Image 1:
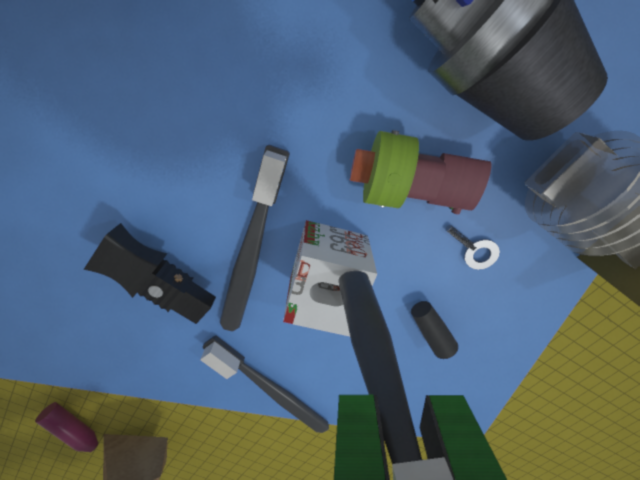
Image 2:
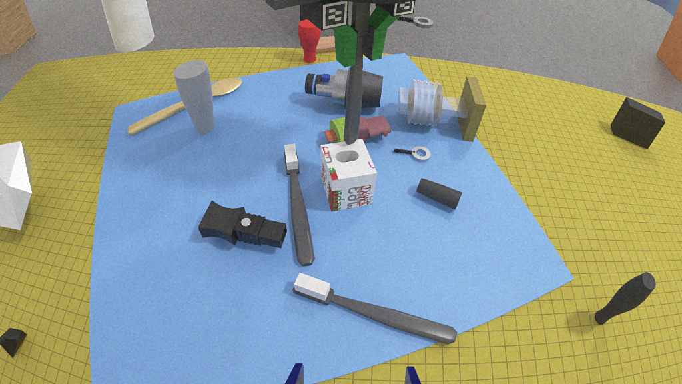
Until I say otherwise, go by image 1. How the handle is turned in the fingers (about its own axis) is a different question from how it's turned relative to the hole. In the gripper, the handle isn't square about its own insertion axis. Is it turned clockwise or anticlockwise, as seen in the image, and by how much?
anticlockwise, 6°
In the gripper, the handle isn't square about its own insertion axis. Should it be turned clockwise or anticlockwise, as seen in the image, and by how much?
clockwise, 6°
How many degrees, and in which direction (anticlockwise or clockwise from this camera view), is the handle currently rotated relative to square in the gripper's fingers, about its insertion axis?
6°, anticlockwise
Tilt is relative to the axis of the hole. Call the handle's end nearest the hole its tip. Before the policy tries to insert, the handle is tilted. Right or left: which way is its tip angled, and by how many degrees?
Left, 4 degrees
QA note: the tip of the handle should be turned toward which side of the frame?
Right
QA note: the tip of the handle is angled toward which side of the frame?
Left
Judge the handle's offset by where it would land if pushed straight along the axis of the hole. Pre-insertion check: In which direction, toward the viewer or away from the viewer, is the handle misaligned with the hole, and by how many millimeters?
Toward the viewer, 10.0 mm
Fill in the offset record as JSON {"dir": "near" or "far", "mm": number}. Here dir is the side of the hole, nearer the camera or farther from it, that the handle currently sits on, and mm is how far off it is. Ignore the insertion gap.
{"dir": "near", "mm": 10.0}
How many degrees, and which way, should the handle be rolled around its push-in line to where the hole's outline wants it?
22° clockwise.
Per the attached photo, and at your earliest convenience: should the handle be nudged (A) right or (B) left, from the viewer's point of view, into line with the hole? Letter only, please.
B
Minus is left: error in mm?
10.3 mm
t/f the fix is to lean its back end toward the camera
false
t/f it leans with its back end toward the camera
true
